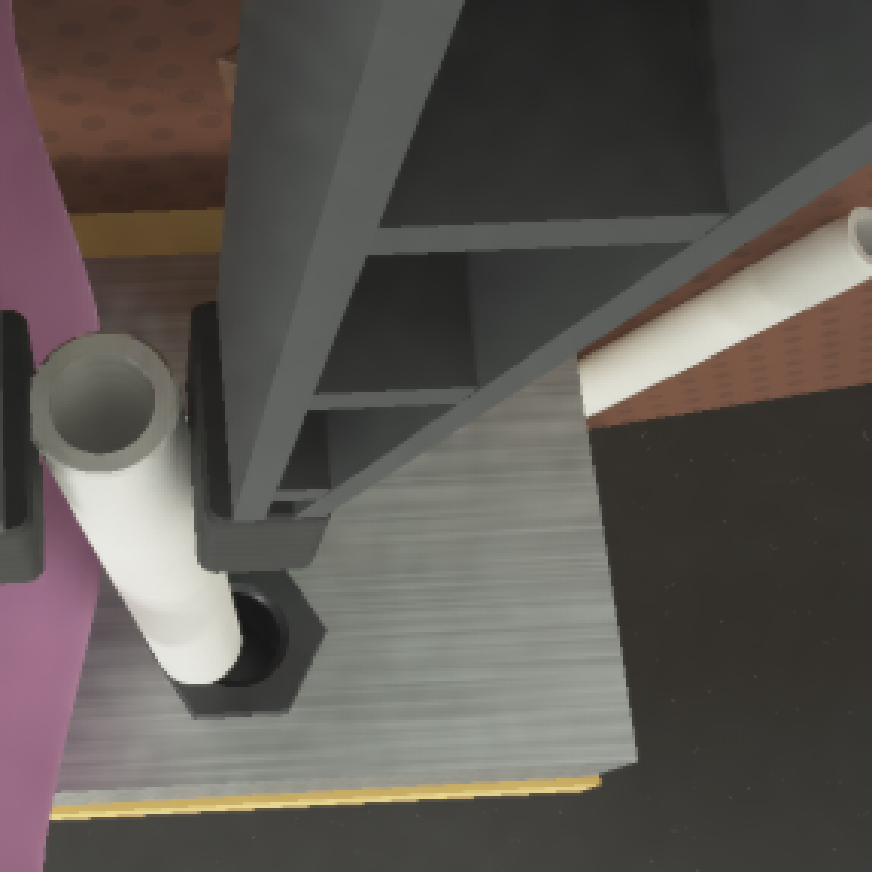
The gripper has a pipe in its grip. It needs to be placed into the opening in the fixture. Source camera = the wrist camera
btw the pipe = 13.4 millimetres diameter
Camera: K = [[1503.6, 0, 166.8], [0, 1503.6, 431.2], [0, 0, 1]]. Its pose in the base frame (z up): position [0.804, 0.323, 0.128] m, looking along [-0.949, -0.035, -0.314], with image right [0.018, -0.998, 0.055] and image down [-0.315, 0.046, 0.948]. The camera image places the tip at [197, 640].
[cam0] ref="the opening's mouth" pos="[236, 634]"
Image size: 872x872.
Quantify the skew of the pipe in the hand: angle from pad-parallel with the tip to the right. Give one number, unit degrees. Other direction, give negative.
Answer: 6.4
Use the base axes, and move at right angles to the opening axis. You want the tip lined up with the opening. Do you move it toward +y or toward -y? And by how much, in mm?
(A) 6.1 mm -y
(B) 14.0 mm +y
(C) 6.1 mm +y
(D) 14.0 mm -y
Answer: A
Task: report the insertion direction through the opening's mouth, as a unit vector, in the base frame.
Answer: [-1.00, 0.00, 0.00]
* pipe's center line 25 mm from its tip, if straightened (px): [203, 606]
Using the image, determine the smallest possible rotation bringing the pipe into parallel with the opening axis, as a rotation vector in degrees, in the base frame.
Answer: [0, -1, -6]
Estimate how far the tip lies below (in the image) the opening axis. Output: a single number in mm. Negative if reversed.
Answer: 1.1
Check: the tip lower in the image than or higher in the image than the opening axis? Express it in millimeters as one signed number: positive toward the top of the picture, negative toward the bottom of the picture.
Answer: -1.1
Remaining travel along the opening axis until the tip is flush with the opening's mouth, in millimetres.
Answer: Unclear from nearly end-on: probably 0 to 19 mm. A side view would help.
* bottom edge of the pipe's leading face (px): [197, 684]
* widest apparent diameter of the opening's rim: 89 px
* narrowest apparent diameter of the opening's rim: 87 px
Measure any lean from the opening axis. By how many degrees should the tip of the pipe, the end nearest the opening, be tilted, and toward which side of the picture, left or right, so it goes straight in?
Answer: 6.5° to the left
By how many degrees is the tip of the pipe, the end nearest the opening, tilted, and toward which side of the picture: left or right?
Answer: 6.5° to the right
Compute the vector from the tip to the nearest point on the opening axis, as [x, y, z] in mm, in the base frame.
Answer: [0.0, -6.1, -0.7]
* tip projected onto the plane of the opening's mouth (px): [196, 641]
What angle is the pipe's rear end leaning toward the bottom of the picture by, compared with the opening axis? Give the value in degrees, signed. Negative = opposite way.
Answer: -0.3
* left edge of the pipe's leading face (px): [153, 640]
